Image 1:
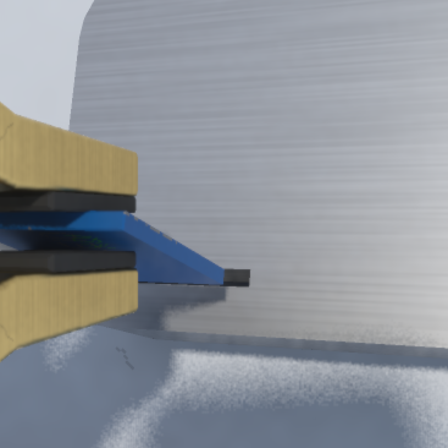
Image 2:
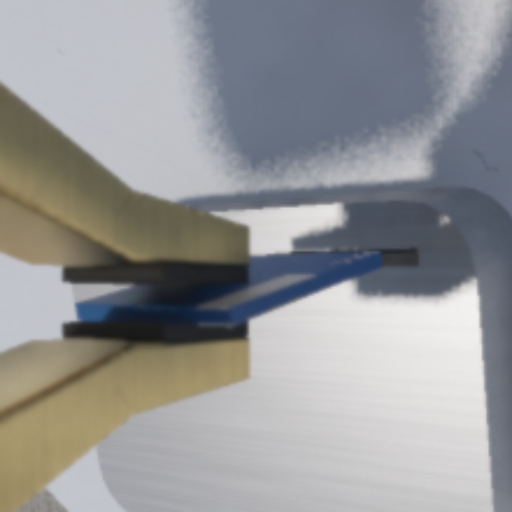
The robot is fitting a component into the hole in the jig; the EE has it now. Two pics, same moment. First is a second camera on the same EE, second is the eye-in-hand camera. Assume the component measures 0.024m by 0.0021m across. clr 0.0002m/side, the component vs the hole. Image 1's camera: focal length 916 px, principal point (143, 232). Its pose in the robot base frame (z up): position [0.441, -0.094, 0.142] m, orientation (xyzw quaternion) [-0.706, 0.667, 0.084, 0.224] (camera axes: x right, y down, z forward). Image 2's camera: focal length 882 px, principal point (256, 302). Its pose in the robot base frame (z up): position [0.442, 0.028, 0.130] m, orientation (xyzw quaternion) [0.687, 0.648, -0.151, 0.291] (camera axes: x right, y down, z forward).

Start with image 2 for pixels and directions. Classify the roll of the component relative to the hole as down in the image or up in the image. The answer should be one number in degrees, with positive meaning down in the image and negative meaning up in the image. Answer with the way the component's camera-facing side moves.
0.0
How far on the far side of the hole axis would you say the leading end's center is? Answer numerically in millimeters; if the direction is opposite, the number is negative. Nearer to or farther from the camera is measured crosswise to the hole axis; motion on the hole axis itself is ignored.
-0.4
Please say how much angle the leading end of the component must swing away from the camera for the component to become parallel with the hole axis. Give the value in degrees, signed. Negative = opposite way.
+1.4
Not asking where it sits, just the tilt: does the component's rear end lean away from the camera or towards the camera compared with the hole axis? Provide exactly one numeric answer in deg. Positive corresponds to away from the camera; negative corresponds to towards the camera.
+1.4
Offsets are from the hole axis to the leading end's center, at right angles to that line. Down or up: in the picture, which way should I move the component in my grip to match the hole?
down
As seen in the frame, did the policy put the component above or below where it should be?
Above
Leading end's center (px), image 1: (142, 274)
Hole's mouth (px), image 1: (171, 275)
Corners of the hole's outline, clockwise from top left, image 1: (99, 265), (250, 269), (249, 287), (97, 281)
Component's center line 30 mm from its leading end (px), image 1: (32, 223)
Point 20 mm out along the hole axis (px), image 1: (110, 250)
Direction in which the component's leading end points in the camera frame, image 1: [0.40, 0.22, 0.89]
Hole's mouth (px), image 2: (343, 258)
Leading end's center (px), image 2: (306, 260)
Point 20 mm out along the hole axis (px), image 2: (265, 284)
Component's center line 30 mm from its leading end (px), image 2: (159, 310)
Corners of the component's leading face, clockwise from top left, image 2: (238, 254), (381, 251), (383, 267), (240, 268)
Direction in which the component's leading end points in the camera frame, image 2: [0.60, -0.22, 0.77]
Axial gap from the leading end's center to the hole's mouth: 9.9 mm
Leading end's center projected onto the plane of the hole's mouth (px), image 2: (342, 249)
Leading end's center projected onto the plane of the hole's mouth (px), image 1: (170, 285)
